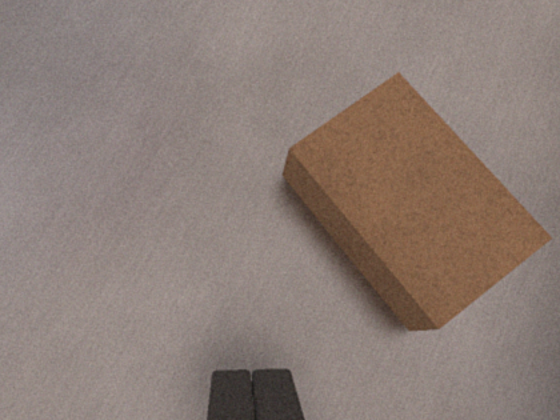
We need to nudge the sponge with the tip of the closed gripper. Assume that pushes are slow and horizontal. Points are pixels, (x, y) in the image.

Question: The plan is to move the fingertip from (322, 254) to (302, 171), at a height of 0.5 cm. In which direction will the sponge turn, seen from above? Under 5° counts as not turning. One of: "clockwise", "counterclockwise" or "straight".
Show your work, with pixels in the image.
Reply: In the image, it goes mostly up.
The center of mass is at (404, 203). Projected to the push's height, it's at (396, 210).
The push's line passes left of the center of mass.
Pushing up, left of the center of mass, turns it clockwise.
Answer: clockwise
